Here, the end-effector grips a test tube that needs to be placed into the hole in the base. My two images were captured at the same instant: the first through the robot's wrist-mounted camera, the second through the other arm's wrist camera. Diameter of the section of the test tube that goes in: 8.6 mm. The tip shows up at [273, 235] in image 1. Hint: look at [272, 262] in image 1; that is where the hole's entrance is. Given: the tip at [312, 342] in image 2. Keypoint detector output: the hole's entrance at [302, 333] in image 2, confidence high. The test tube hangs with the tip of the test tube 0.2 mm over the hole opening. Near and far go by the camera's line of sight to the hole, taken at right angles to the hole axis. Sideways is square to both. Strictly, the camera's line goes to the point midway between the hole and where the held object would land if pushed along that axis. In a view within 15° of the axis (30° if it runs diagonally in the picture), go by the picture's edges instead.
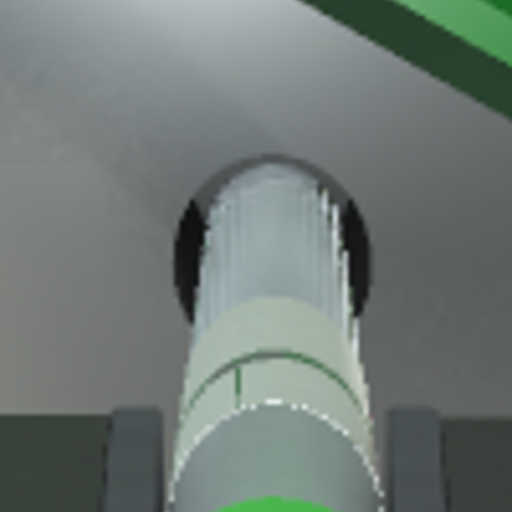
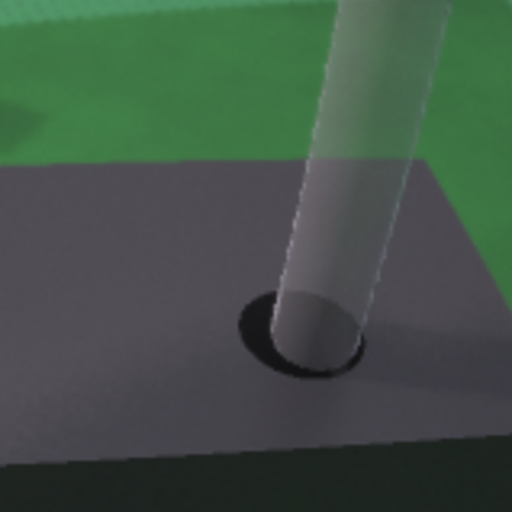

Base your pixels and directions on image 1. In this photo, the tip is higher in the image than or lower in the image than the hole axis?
higher
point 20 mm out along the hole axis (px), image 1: [272, 328]
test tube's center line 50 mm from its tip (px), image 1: [275, 428]
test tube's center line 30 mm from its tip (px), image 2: [379, 73]
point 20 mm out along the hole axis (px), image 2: [344, 164]
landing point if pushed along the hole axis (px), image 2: [312, 343]
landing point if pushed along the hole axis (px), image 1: [273, 235]
